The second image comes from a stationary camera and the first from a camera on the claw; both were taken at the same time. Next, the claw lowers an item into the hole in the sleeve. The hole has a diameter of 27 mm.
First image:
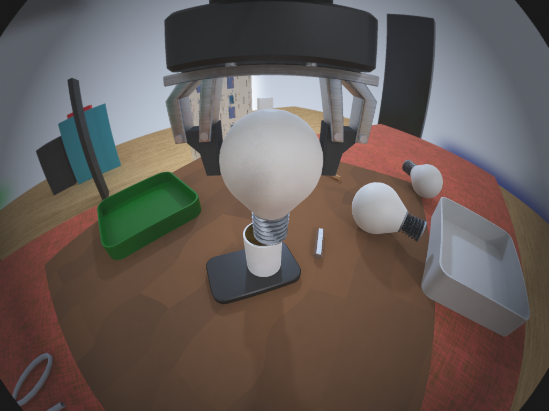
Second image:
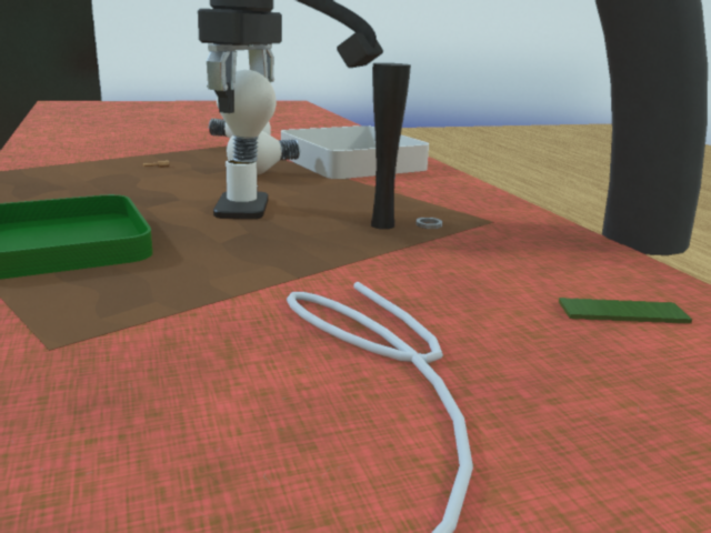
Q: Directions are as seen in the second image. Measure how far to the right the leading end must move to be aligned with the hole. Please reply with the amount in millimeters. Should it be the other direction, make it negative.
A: -3.9

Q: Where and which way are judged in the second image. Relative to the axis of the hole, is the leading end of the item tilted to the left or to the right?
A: left

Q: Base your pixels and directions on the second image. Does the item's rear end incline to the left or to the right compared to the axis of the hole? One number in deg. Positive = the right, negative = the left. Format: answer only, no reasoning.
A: 3

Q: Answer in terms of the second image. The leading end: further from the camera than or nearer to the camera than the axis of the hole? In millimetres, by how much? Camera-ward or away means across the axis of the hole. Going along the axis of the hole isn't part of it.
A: 4.6 mm further

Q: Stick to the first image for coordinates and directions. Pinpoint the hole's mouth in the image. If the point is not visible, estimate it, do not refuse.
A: (262, 232)

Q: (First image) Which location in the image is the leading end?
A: (270, 233)

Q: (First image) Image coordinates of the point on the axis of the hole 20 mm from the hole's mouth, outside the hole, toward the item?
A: (261, 211)

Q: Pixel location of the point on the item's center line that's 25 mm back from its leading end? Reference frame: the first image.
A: (270, 207)

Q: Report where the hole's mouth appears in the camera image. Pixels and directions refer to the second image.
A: (241, 161)

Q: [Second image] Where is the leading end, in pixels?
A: (245, 160)

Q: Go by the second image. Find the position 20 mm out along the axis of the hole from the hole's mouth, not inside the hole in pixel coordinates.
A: (240, 141)

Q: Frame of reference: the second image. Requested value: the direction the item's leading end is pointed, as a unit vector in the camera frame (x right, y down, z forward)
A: [-0.09, 0.93, 0.37]

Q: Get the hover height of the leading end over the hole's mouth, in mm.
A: 0.8

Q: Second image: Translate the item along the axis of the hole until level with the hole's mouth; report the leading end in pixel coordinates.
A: (245, 160)

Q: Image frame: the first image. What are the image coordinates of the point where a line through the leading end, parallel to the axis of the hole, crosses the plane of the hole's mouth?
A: (270, 233)
